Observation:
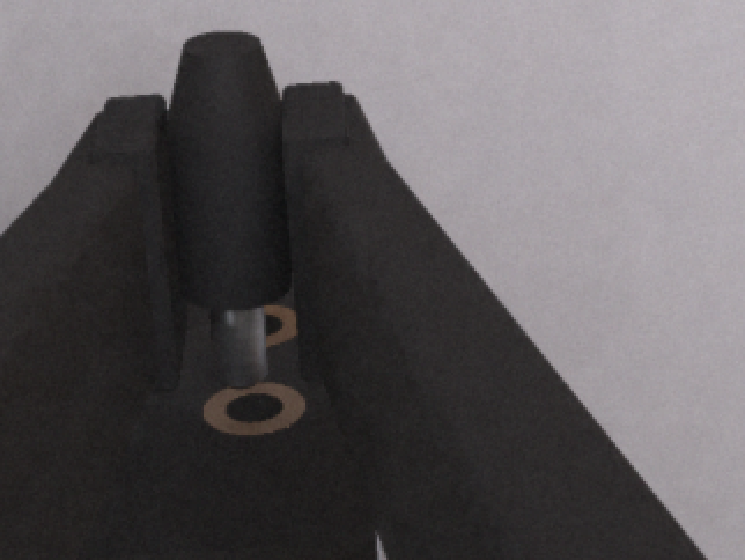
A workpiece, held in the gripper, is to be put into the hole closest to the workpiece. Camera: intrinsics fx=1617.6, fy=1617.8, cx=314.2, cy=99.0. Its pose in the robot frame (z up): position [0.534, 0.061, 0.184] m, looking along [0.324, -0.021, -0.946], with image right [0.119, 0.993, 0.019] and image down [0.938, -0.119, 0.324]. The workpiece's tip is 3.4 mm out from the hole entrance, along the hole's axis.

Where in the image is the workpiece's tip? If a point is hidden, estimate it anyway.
(240, 379)
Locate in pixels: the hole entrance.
(254, 408)
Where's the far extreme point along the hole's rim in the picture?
(253, 393)
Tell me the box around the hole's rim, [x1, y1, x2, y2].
[225, 393, 283, 423]
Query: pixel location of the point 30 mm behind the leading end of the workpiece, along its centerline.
(225, 106)
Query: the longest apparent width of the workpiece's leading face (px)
38 px
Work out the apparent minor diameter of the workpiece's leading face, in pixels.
20 px
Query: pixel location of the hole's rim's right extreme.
(283, 405)
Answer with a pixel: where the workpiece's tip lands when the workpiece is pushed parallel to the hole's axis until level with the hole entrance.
(243, 408)
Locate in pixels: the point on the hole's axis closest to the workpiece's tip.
(251, 378)
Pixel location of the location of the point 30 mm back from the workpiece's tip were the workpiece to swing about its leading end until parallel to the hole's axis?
(217, 101)
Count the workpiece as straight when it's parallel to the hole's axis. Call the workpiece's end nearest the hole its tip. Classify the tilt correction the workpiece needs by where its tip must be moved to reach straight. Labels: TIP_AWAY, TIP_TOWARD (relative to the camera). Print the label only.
TIP_TOWARD
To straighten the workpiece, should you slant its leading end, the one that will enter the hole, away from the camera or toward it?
toward
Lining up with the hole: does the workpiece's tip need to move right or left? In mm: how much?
right, 1 mm
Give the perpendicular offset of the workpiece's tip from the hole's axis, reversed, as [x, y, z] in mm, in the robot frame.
[0.1, 1.1, 0.0]
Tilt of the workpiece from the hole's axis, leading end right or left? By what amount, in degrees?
left, 1 degree
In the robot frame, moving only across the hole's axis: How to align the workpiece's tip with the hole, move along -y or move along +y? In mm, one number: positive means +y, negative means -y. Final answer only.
+1
